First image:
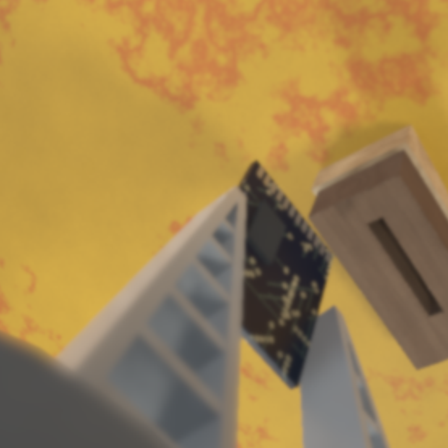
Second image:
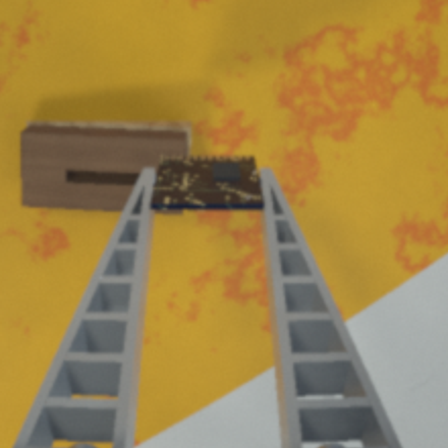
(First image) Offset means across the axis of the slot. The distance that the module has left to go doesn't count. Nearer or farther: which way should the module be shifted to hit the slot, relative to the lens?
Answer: Farther
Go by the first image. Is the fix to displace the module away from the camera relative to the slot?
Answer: Yes
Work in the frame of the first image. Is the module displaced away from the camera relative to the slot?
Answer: No
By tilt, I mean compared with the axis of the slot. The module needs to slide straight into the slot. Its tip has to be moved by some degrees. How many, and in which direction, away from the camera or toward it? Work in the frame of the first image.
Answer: 2 degrees, toward the camera.
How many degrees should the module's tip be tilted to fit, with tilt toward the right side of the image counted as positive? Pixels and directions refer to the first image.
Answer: 2°
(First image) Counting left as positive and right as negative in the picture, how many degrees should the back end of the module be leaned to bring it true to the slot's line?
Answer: 2°
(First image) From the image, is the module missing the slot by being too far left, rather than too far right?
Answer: Yes
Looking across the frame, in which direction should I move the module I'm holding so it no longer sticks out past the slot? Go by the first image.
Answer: To the right.
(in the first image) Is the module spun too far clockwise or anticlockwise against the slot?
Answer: anticlockwise
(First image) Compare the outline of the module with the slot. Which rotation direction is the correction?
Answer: Clockwise
